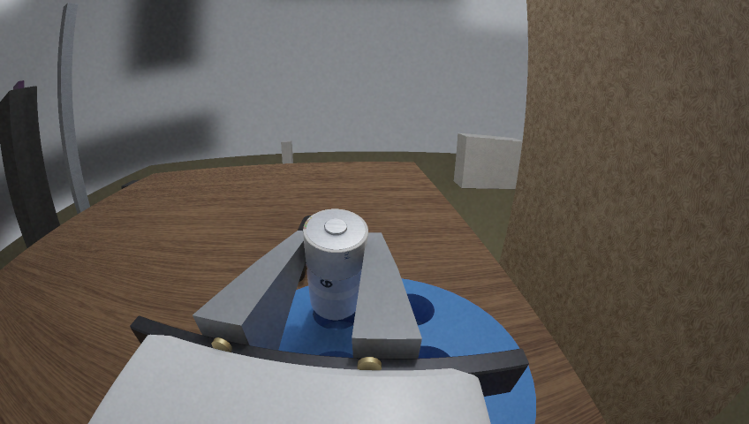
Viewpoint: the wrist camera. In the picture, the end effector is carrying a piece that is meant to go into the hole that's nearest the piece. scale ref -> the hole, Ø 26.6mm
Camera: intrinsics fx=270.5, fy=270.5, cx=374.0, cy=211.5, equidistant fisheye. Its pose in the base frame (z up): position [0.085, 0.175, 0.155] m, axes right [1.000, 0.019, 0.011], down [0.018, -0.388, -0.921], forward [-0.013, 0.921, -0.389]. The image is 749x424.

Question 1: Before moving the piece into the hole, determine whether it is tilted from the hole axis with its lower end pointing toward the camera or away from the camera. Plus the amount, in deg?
15° away
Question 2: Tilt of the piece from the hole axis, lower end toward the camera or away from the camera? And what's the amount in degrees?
15° away
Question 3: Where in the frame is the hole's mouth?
(337, 312)
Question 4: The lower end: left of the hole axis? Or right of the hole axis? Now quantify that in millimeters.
0 mm
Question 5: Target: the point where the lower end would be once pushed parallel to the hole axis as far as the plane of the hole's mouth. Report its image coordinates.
(336, 311)
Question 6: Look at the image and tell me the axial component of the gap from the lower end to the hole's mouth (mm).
9
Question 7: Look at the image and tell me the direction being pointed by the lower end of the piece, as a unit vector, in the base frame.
[-0.10, 0.25, -0.96]
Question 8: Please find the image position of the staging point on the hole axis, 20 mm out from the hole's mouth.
(334, 283)
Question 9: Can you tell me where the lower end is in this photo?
(334, 299)
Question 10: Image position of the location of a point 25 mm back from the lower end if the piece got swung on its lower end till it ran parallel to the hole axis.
(331, 259)
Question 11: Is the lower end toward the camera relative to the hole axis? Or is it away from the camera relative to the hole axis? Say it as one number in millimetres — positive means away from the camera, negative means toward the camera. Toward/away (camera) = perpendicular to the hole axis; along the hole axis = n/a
1
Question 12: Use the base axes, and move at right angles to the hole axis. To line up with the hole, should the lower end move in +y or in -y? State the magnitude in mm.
1 mm -y
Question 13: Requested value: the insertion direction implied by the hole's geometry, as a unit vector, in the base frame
[0.00, 0.00, -1.00]
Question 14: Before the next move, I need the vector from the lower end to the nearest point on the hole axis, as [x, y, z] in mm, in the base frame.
[0.6, -0.6, 0.0]
